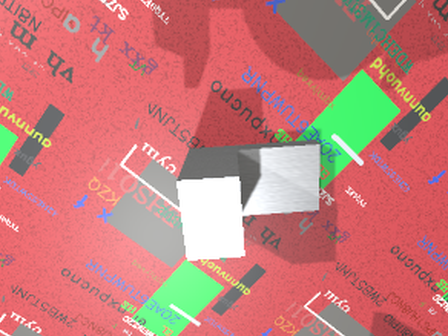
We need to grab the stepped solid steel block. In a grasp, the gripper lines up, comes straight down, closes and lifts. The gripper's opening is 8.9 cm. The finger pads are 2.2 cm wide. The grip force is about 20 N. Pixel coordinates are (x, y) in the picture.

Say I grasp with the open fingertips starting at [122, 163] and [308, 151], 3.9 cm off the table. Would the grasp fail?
No
